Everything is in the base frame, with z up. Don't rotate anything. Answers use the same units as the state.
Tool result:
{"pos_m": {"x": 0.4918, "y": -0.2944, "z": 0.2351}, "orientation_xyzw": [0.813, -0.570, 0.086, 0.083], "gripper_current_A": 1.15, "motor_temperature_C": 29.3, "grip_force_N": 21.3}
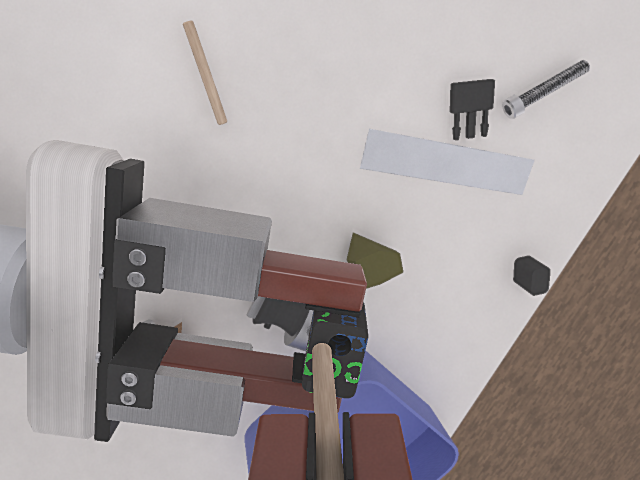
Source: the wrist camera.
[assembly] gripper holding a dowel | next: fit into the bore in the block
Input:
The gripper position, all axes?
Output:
{"x": 0.4918, "y": -0.2944, "z": 0.2351}
